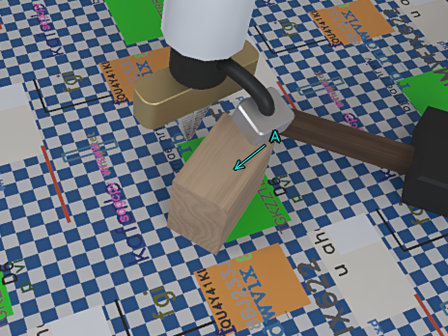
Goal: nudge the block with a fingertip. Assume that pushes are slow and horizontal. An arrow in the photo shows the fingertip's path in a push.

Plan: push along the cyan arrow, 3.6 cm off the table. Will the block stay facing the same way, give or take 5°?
Yes.
